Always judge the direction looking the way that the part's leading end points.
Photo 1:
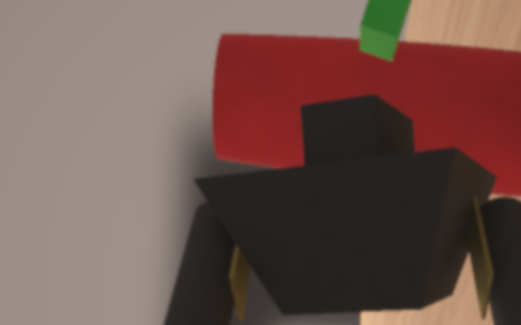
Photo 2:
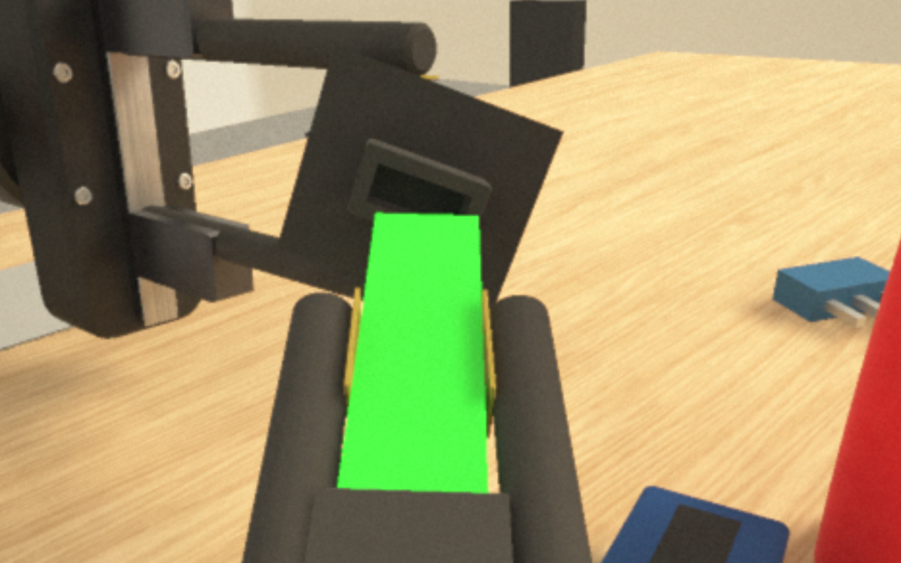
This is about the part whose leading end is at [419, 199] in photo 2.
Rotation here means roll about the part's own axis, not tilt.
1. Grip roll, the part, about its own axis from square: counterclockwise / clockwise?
counterclockwise
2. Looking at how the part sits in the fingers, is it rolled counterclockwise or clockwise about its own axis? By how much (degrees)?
counterclockwise, 18°
